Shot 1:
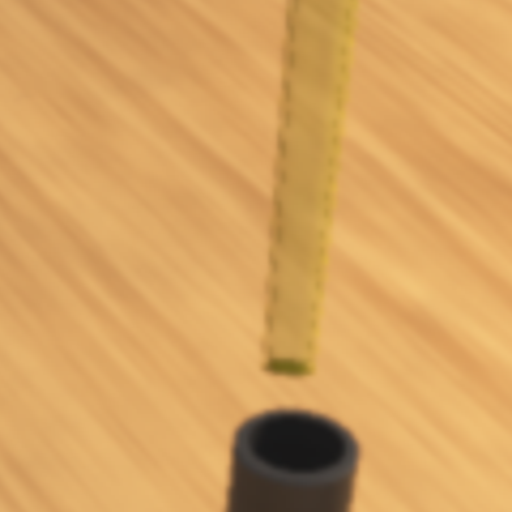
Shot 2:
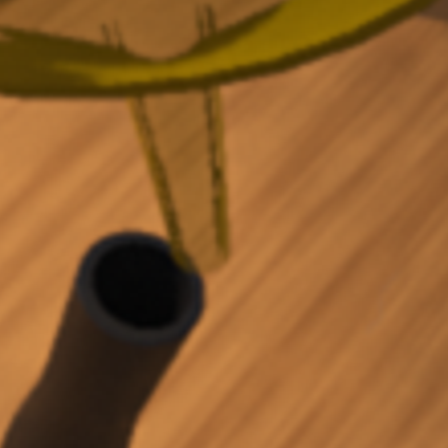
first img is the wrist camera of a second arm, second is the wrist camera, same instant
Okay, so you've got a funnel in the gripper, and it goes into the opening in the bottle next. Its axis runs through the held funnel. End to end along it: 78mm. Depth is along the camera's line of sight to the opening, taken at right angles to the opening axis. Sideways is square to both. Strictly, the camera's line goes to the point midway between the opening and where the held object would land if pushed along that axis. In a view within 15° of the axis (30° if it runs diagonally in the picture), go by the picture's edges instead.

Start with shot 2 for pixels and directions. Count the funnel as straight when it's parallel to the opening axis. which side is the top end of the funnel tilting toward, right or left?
left
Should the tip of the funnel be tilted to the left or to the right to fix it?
The tip should be tilted to the left.
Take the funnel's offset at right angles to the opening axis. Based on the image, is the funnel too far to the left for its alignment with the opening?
No
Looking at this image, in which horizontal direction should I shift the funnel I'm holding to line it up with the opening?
To the left.
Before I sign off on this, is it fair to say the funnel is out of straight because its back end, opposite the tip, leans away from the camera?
No
